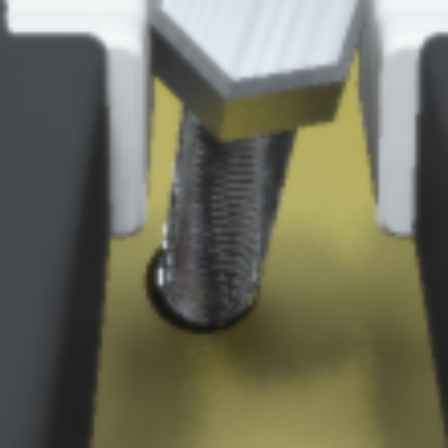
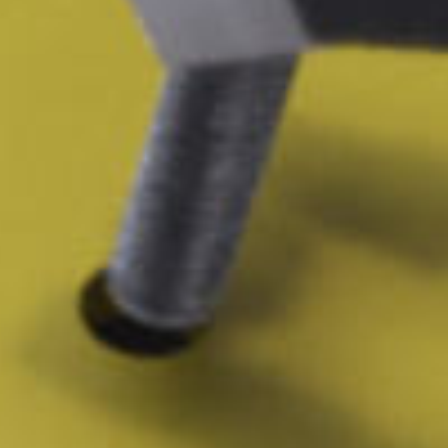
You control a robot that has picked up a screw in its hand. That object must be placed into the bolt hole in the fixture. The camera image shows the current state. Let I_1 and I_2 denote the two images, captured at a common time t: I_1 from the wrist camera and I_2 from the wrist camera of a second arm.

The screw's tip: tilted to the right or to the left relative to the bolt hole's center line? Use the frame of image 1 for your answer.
left
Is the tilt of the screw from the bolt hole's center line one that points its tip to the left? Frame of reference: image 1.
yes
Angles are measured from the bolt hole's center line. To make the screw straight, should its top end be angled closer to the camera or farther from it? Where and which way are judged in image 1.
It should be angled farther from the camera.
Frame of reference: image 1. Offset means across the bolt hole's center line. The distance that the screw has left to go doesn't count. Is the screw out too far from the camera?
No
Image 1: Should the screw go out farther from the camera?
Yes
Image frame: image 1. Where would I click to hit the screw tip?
(209, 278)
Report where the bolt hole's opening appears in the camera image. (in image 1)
(202, 280)
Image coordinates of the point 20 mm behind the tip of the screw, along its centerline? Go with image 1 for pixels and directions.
(230, 169)
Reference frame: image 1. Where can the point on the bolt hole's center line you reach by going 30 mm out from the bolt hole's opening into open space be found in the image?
(199, 78)
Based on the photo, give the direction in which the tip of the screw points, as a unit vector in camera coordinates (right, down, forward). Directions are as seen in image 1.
[-0.08, 0.53, 0.84]
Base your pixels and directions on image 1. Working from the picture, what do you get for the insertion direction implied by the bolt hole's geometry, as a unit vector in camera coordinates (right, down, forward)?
[0.00, 0.60, 0.80]
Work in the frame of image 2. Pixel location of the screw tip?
(163, 287)
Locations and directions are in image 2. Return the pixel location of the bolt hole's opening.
(144, 307)
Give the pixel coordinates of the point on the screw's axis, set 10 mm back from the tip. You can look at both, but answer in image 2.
(196, 180)
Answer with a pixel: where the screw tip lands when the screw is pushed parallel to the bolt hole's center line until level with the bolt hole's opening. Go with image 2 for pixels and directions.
(160, 307)
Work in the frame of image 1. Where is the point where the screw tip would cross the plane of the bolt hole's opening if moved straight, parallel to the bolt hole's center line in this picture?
(209, 290)
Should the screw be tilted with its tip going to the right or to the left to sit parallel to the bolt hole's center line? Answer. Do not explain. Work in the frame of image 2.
right
